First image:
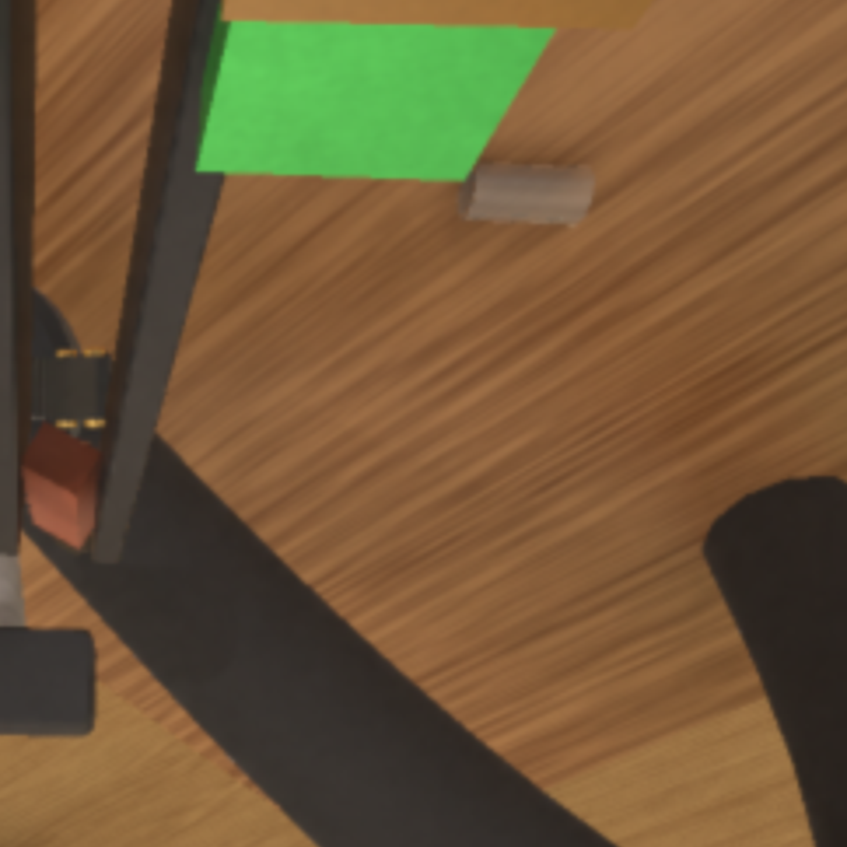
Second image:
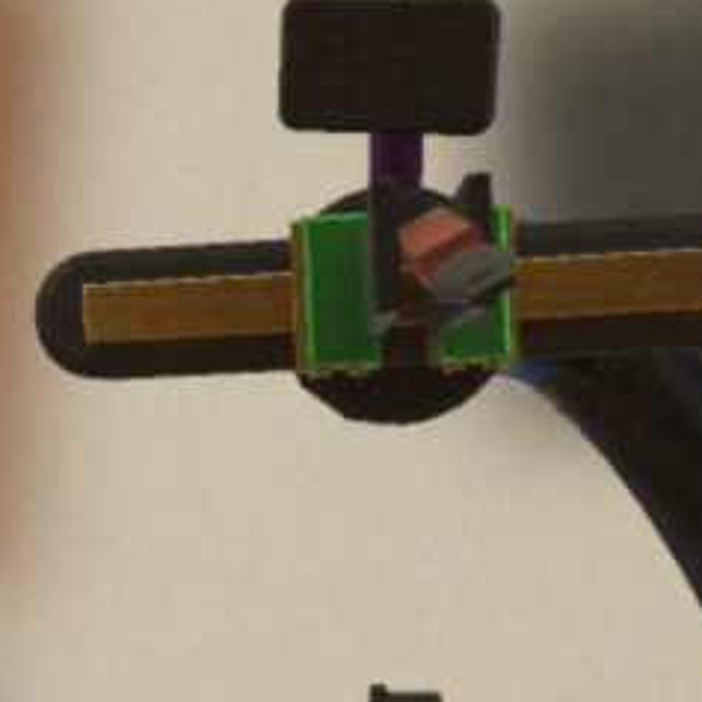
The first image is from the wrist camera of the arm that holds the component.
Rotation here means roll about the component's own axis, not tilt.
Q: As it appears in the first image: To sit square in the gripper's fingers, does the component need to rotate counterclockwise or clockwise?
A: counterclockwise
